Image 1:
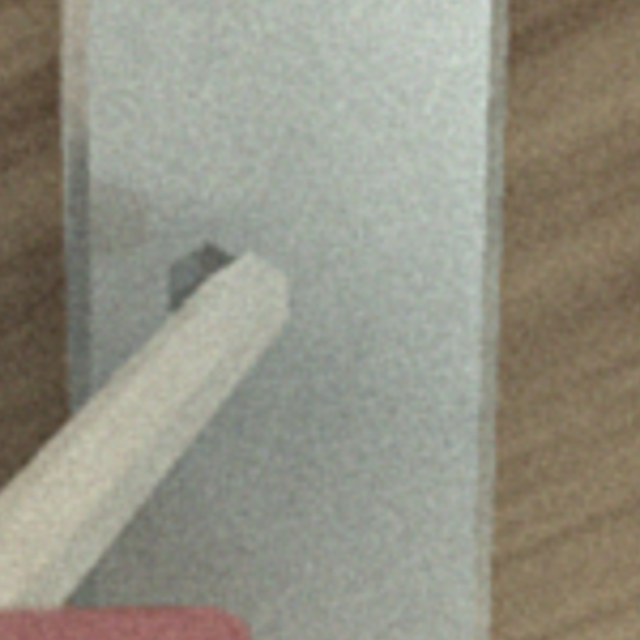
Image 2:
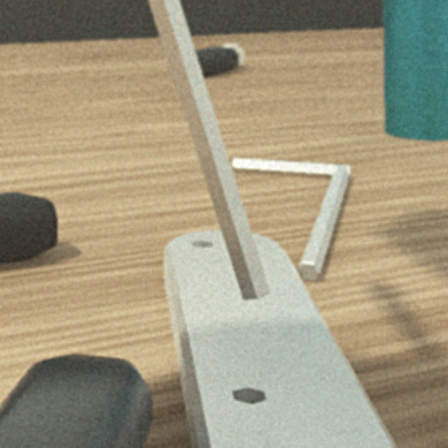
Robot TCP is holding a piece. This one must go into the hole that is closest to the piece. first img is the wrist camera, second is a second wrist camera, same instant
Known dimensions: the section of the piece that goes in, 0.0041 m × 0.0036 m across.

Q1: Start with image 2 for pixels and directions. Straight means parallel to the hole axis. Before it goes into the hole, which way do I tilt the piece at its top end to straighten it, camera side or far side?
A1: Far side

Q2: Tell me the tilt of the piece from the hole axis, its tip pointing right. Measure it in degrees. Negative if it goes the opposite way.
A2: 17

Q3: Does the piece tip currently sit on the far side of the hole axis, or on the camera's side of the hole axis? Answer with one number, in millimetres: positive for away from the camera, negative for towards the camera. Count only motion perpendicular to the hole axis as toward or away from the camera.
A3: 2.5

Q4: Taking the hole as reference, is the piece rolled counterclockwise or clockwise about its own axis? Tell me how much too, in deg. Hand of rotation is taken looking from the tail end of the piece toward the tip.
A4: Clockwise, 1 deg

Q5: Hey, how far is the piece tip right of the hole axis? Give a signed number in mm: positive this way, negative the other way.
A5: 0.7
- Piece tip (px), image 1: (252, 295)
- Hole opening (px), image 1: (208, 287)
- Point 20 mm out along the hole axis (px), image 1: (246, 389)
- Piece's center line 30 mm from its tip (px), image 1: (83, 486)
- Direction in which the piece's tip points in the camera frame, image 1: [0.25, -0.28, 0.93]
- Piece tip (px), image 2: (255, 294)
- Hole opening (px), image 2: (249, 395)
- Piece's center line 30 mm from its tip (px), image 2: (185, 70)
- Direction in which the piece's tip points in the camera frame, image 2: [0.30, 0.95, 0.07]
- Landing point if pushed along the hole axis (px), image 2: (255, 387)
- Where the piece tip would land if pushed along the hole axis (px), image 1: (228, 241)
